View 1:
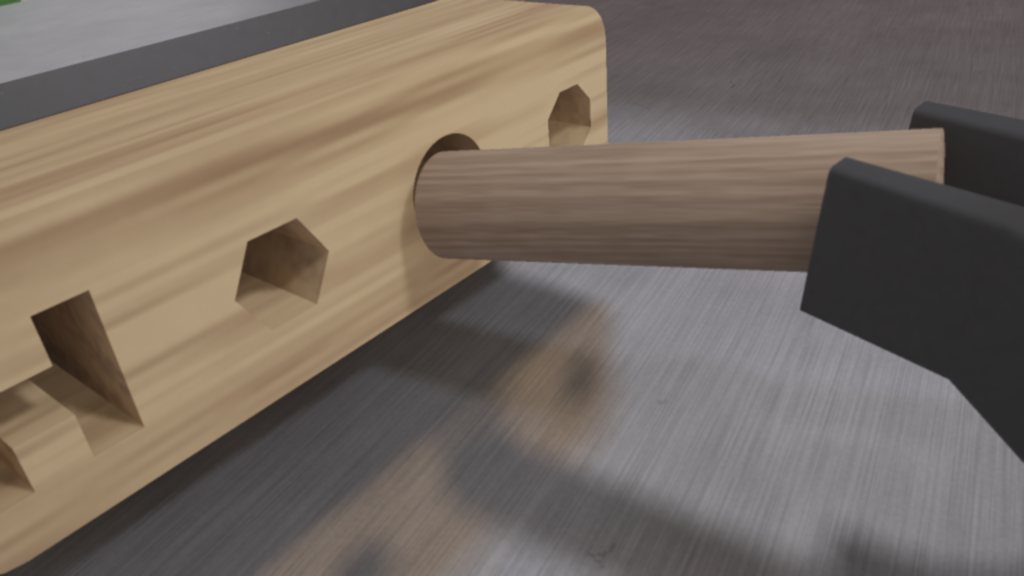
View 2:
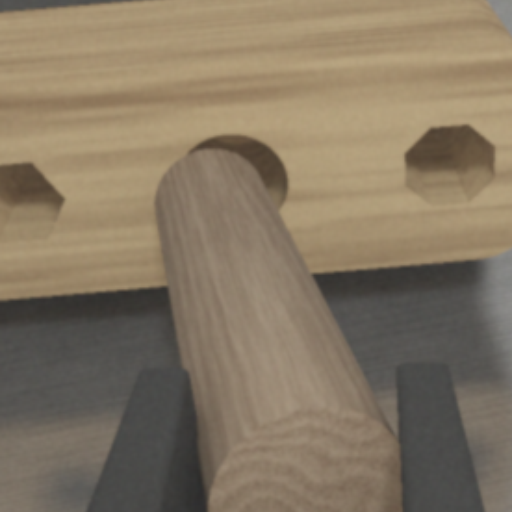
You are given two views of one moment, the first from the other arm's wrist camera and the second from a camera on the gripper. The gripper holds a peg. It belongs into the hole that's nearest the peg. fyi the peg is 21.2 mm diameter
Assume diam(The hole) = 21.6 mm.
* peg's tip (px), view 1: (447, 205)
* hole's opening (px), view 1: (451, 186)
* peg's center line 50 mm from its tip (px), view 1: (693, 204)
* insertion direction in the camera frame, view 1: [-0.78, -0.26, 0.57]
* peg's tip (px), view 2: (210, 202)
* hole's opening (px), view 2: (232, 184)
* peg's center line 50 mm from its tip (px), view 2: (253, 328)
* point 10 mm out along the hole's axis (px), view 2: (230, 211)
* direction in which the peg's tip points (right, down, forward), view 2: [-0.20, -0.24, 0.95]
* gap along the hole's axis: 3 mm
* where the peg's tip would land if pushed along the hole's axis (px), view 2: (211, 195)
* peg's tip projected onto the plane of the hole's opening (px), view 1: (438, 202)
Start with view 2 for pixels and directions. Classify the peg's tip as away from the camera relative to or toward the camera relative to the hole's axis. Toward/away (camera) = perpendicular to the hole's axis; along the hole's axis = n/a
away
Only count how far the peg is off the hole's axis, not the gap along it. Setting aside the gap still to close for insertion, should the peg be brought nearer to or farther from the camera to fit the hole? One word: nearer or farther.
nearer
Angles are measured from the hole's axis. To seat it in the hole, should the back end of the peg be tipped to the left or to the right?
left
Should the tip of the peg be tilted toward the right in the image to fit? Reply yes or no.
yes
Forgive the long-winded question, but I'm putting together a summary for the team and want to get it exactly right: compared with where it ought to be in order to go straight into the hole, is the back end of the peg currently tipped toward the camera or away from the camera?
Toward
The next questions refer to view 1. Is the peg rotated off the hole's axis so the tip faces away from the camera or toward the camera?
toward
